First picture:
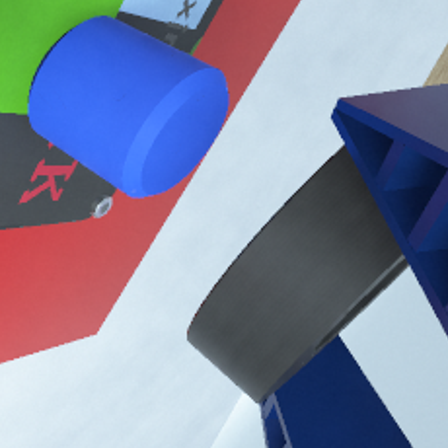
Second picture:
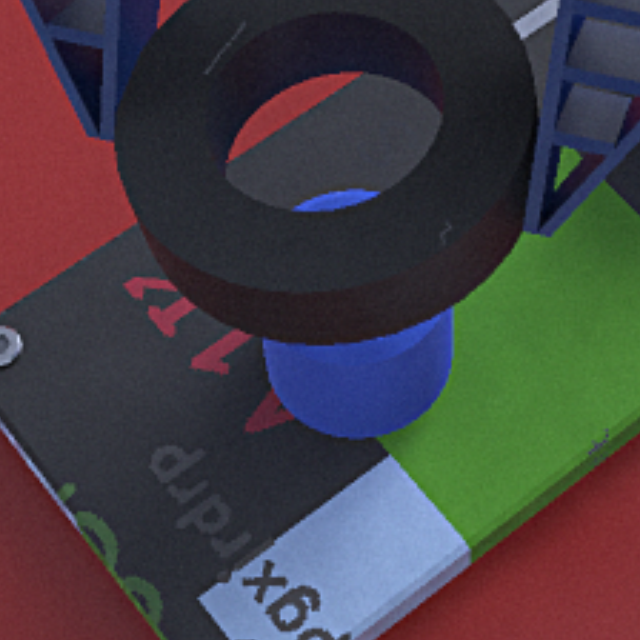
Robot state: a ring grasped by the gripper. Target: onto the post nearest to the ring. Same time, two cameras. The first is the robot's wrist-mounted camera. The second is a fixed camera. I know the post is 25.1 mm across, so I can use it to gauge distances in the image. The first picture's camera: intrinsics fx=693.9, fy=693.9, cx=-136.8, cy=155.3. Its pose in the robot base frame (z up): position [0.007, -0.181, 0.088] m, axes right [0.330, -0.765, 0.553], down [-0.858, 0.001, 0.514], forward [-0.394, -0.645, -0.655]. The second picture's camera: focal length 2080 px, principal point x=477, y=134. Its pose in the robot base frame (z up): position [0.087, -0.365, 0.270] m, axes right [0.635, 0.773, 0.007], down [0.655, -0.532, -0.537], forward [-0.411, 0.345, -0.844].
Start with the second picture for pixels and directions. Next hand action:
Swing the ring's tail end 6 degrees right and 3 degrees closer to the camera, pivoting on its leading end. Move the ring 1.7 mm closer to the camera. Then guide it straight on.
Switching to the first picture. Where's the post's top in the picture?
x=185, y=141
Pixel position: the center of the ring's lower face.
x=303, y=224
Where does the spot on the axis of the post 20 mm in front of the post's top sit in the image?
x=302, y=209
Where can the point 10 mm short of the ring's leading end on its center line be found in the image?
x=371, y=272
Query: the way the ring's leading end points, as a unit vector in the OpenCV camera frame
[-0.56, -0.60, 0.57]
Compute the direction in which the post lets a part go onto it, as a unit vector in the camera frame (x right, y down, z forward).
[-0.55, -0.51, 0.66]
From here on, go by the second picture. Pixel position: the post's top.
x=351, y=267
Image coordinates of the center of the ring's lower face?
x=340, y=167
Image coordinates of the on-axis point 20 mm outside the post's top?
x=344, y=185
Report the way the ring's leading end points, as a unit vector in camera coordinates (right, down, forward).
[0.10, 0.57, 0.82]
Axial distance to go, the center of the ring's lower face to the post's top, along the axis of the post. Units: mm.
21.4 mm
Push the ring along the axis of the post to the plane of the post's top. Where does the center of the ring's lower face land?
x=348, y=256
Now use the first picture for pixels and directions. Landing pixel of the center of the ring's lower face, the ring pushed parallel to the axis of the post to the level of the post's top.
x=178, y=149
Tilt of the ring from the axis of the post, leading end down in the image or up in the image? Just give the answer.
Up
